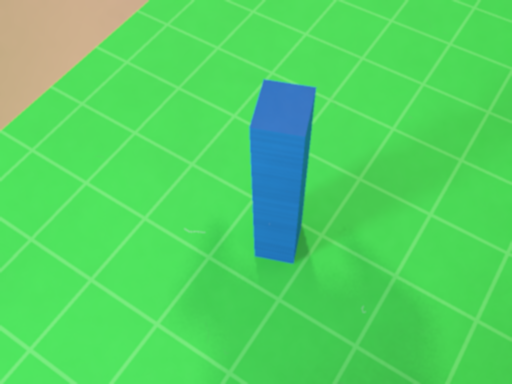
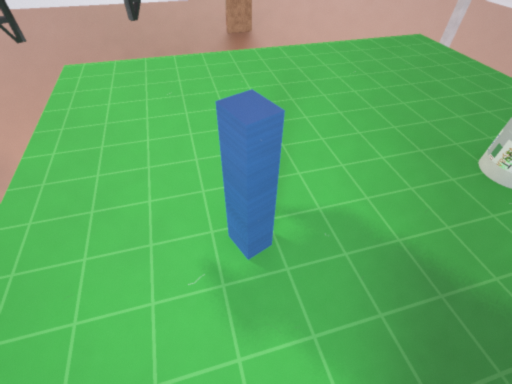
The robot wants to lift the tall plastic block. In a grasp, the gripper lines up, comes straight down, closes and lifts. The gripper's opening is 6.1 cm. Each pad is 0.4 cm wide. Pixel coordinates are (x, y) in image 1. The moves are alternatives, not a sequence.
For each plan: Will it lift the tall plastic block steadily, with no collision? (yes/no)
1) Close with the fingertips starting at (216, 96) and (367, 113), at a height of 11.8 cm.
no
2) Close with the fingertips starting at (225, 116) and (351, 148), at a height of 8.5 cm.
yes
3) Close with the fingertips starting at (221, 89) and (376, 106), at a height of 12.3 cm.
no
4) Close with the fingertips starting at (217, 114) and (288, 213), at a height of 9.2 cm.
no
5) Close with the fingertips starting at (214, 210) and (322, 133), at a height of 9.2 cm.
no
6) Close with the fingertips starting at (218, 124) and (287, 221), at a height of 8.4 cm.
no
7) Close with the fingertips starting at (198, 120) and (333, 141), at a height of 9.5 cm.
yes
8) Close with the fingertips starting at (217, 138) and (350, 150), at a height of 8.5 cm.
yes
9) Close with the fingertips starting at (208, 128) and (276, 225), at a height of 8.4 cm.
no
